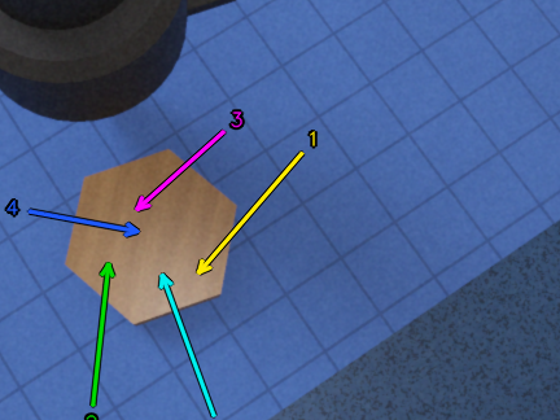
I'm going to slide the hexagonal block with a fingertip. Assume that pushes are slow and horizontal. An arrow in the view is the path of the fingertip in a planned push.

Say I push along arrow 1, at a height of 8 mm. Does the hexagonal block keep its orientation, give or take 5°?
No.
